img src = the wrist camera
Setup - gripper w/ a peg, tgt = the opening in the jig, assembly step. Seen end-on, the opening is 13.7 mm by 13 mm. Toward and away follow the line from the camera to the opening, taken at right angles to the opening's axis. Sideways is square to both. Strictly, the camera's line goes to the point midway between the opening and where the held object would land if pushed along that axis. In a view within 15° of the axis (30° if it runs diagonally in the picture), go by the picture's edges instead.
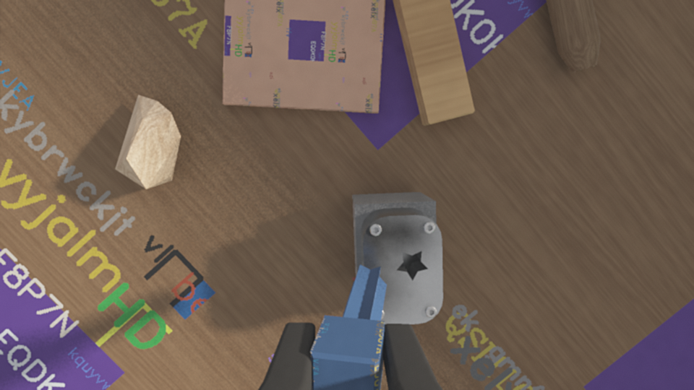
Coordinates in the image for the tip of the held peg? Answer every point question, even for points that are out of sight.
[370, 277]
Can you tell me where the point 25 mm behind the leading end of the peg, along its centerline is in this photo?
[362, 310]
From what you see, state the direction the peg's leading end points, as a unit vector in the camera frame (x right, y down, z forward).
[0.16, -0.27, 0.95]
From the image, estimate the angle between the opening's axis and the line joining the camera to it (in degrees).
18
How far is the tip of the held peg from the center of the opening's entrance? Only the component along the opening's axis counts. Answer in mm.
12 mm
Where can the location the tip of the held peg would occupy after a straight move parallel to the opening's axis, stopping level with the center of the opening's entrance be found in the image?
[368, 268]
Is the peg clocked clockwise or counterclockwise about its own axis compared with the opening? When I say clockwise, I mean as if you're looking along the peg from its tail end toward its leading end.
clockwise
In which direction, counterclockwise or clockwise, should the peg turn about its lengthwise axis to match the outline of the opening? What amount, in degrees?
3° counterclockwise
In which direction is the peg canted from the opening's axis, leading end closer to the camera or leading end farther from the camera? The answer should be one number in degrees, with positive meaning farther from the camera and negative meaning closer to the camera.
-5
